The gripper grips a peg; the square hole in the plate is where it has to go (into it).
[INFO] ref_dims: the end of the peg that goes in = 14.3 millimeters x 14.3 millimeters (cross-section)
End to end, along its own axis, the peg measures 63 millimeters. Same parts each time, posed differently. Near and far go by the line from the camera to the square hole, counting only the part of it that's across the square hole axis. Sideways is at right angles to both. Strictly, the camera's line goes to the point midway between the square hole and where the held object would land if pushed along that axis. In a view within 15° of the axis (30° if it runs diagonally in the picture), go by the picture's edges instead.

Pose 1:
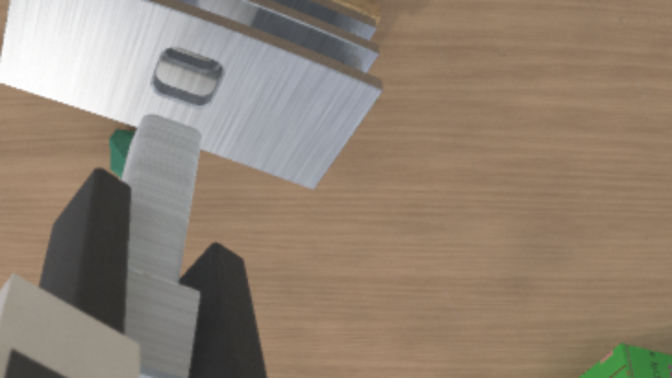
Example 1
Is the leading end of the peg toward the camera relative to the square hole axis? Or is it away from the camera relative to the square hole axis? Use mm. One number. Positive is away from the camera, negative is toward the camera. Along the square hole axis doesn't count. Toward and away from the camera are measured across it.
-3

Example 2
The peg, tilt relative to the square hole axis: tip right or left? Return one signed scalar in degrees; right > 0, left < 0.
-2

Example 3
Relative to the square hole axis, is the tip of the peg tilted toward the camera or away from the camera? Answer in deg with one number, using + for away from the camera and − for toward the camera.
0

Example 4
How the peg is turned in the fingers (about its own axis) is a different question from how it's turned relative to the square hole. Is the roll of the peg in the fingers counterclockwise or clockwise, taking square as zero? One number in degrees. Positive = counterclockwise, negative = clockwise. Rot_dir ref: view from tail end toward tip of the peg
16
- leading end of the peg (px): [165, 142]

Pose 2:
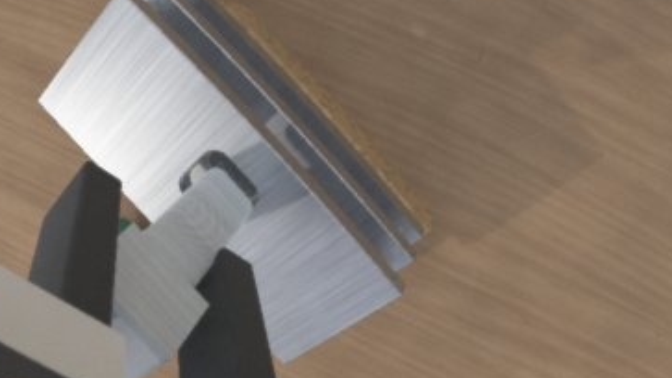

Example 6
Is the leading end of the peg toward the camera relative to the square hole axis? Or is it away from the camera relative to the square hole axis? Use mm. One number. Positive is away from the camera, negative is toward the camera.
1

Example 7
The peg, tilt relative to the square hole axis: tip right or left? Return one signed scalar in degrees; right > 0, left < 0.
-1

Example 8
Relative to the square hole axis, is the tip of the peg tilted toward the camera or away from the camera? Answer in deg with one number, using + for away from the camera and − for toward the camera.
6

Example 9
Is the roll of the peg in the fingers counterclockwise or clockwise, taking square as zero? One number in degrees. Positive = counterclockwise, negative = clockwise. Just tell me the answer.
-3
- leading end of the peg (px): [217, 202]

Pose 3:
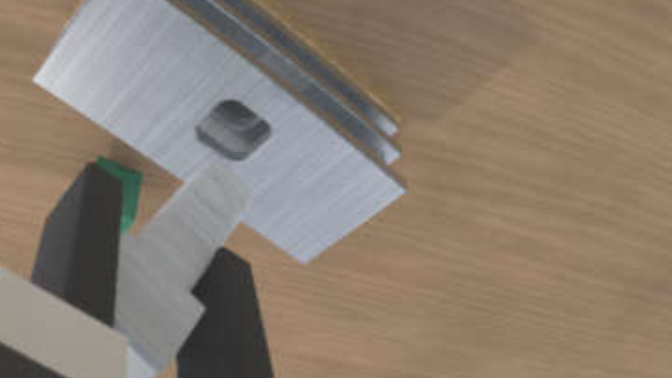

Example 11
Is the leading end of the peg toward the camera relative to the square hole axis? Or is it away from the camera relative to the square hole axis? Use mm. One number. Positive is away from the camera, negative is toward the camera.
2

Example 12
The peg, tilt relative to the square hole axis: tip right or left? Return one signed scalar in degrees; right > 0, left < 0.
15

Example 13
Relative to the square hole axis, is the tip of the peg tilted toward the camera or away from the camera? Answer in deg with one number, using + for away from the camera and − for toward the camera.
11

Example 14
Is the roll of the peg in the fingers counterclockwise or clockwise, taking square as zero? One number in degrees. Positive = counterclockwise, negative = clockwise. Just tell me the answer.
0
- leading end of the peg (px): [217, 193]

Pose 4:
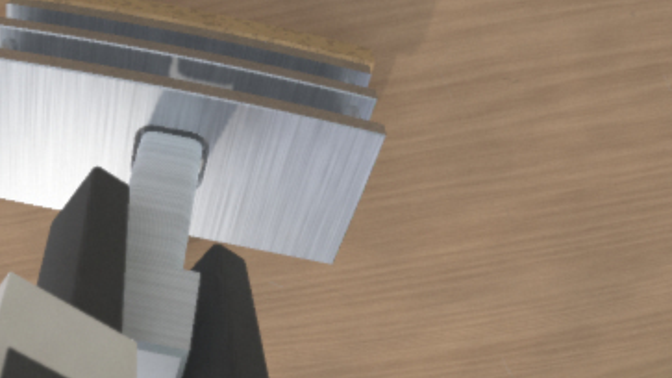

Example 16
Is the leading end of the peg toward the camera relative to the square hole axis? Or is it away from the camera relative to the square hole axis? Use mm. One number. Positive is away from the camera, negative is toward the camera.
0

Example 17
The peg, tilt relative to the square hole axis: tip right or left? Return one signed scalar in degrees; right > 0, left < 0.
0

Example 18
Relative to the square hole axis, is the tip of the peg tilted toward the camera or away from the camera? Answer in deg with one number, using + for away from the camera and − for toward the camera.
0

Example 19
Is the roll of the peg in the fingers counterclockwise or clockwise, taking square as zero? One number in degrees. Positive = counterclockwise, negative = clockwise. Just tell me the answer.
28
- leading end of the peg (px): [168, 159]

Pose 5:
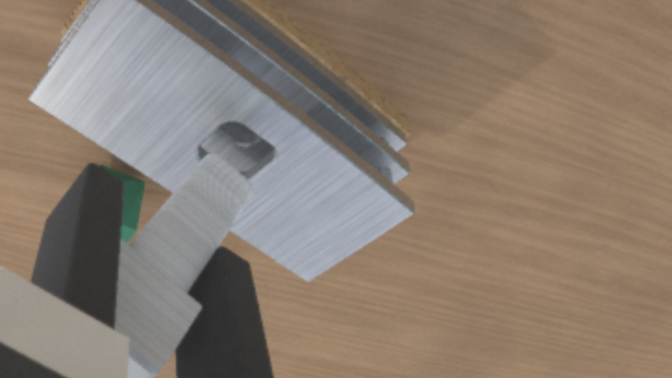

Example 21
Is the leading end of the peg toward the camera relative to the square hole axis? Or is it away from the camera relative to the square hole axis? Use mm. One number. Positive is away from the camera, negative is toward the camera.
-1

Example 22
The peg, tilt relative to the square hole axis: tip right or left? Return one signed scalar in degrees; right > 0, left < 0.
15

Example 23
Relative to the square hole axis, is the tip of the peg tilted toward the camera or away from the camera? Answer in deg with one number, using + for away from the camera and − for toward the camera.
10

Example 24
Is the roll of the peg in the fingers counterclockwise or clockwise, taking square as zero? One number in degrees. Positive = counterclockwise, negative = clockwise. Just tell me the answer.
6
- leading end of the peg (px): [218, 187]

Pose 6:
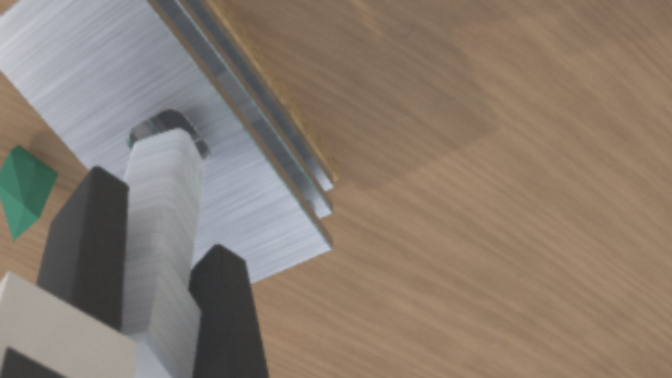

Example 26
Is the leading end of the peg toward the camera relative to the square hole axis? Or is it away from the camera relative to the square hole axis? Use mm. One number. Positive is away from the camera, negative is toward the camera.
-2

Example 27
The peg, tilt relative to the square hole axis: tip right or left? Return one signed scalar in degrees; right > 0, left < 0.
-5

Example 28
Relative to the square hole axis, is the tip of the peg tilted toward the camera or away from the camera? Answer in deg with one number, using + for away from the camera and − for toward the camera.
-3

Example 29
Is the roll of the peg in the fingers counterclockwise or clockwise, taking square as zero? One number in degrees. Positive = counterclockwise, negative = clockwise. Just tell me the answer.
-29
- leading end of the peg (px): [169, 158]

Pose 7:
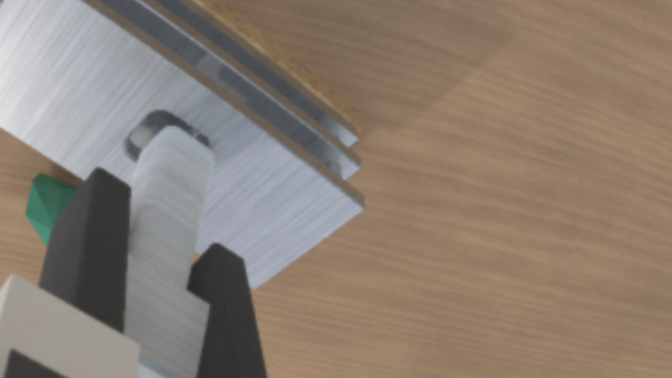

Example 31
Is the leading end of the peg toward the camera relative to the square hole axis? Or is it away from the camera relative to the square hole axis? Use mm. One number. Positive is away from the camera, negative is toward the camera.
1

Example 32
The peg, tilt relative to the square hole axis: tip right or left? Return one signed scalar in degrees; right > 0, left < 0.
2

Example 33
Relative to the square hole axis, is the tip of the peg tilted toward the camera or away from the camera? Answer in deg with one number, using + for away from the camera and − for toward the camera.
-1

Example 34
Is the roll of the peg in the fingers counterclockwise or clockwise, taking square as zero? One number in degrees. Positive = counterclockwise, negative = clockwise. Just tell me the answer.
0
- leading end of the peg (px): [177, 157]

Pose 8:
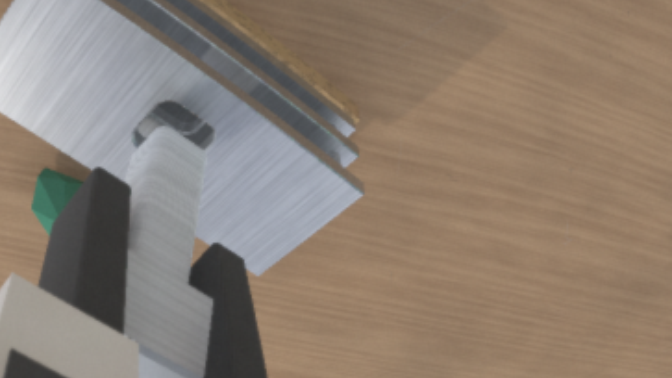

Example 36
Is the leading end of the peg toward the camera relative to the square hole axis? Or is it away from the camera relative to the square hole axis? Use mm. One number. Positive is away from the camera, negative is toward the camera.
0

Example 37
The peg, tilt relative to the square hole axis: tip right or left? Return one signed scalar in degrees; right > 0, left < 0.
0

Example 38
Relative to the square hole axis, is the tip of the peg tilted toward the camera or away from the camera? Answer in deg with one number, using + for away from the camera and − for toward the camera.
0

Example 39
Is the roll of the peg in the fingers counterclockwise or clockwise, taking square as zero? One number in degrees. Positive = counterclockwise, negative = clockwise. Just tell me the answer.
0
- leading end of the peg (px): [168, 158]
